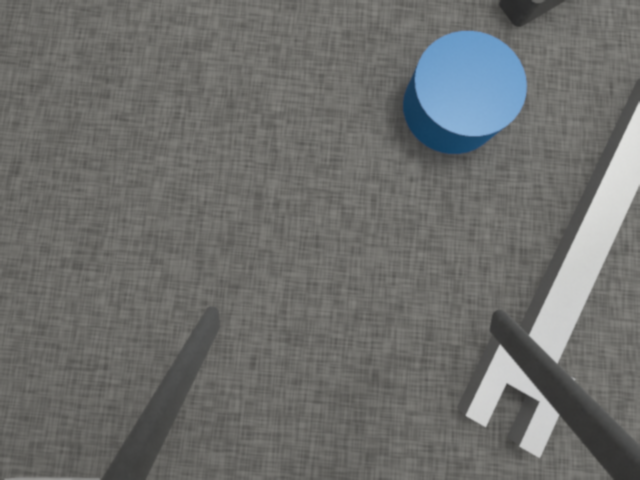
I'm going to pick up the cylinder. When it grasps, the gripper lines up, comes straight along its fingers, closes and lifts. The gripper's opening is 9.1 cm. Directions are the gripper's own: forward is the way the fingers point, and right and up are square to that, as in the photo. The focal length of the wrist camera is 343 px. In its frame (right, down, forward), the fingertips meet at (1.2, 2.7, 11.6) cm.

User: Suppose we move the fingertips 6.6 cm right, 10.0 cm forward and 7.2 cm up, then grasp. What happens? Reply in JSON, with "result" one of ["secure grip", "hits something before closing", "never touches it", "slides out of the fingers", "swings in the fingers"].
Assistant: {"result": "secure grip"}

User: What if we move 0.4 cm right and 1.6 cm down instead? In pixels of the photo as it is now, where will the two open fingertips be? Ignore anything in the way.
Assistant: (235, 358) and (492, 361)

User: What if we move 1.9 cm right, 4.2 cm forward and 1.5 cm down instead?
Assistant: (287, 297) and (481, 300)

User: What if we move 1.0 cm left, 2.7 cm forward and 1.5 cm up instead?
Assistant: (210, 248) and (439, 251)

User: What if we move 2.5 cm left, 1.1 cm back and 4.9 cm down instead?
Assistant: (151, 456) and (410, 458)
